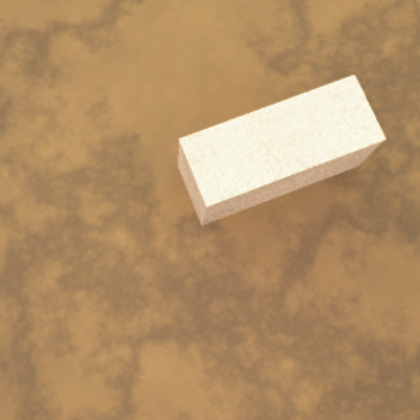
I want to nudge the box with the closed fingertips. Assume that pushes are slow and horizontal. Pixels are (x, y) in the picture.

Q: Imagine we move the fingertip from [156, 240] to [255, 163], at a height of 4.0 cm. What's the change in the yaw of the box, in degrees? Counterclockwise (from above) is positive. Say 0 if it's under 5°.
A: 0
